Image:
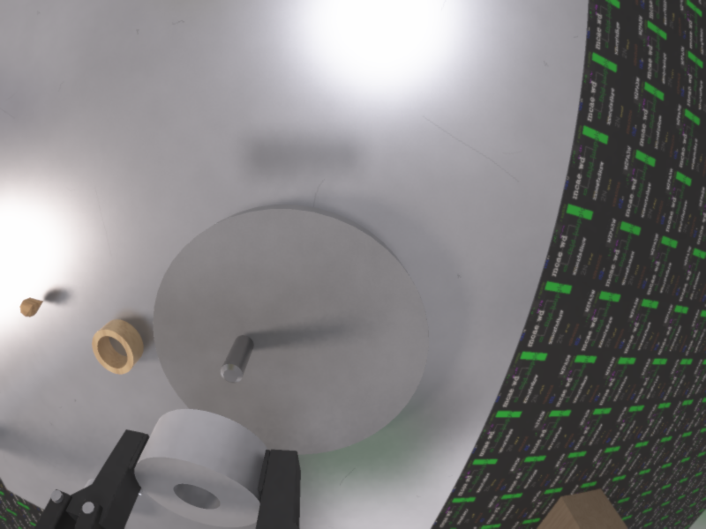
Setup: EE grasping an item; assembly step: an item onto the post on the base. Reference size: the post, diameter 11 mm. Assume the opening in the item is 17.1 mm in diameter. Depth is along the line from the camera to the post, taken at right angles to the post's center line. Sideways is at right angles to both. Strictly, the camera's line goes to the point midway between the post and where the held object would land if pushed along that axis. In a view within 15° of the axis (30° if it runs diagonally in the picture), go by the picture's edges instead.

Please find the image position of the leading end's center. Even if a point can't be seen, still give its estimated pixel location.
(212, 450)
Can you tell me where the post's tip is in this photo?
(230, 375)
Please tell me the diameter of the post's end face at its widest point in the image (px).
15 px
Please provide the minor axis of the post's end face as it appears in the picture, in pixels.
11 px
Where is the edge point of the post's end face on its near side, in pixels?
(232, 370)
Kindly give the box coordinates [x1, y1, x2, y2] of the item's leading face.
[156, 408, 271, 482]
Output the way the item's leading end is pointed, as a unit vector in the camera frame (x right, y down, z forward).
[0.00, -0.41, 0.91]
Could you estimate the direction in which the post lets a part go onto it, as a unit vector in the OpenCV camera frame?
[-0.05, -0.29, 0.96]
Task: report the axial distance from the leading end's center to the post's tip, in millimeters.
44.9 mm
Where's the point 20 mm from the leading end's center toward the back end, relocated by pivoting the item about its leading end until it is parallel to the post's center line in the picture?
(198, 488)
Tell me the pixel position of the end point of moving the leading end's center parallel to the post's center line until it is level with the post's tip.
(236, 384)
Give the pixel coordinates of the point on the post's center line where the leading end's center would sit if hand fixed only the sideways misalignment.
(204, 439)
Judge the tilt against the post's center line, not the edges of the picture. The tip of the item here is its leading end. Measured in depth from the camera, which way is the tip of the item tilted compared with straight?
Toward the camera
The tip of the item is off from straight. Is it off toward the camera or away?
toward
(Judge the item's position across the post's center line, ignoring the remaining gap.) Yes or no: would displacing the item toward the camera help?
Yes
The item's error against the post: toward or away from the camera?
Away
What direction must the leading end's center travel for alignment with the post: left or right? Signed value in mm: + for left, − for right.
4.1
